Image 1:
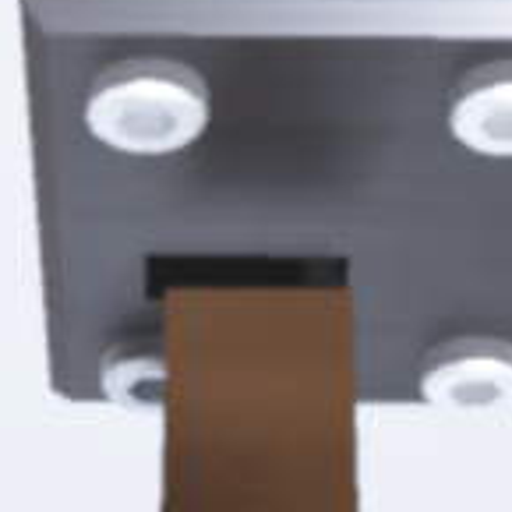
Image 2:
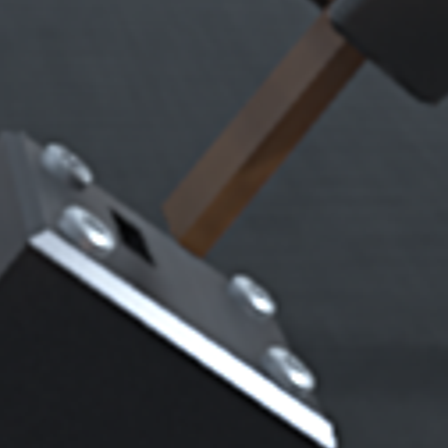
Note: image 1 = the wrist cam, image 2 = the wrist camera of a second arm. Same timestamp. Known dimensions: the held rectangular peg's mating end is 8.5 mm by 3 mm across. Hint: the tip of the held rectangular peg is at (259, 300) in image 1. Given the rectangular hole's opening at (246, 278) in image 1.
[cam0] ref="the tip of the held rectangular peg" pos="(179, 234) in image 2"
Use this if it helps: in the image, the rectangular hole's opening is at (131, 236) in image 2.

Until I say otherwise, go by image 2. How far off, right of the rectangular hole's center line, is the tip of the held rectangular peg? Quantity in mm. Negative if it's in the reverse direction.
+3

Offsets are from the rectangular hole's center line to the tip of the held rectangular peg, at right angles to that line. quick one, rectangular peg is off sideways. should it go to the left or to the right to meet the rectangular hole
to the left

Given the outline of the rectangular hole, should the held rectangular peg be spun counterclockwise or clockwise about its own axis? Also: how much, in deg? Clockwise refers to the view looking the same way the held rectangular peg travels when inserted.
Clockwise, 1°

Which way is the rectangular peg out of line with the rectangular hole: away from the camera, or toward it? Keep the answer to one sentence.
It is out of line away from the camera.

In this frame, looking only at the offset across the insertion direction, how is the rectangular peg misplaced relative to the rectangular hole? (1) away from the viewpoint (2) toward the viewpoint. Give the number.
1

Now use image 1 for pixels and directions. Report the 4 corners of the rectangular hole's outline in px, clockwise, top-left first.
(143, 254), (349, 255), (346, 301), (145, 299)

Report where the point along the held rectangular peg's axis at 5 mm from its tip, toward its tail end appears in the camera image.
(259, 408)

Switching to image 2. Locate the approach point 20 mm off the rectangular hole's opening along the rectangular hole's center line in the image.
(267, 72)

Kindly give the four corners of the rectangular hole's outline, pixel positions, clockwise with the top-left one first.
(107, 205), (140, 228), (157, 269), (122, 245)

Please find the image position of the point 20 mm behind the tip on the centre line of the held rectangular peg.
(315, 70)

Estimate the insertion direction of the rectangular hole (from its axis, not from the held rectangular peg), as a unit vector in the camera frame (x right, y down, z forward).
[-0.63, 0.77, 0.08]

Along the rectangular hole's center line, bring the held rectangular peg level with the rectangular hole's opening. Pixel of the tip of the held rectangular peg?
(159, 258)

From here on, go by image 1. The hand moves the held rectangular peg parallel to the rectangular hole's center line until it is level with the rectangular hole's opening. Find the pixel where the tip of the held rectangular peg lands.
(259, 240)
